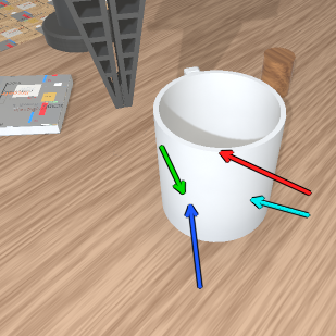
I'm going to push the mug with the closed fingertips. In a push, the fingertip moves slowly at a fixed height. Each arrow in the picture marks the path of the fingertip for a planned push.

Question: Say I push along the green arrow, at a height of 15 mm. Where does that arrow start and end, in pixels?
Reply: From (161, 147) to (182, 191)

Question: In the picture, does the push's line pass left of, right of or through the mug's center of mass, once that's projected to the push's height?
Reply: Left of it

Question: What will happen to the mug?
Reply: It slides, and turns counterclockwise by about 20° (seen from above).
